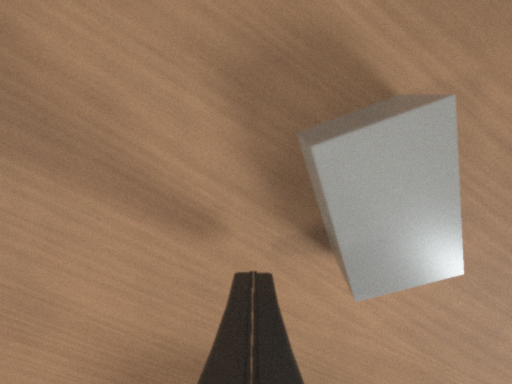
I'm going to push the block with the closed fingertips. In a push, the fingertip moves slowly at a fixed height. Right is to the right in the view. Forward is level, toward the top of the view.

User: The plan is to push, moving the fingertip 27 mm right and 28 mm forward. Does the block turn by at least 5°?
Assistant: Yes.
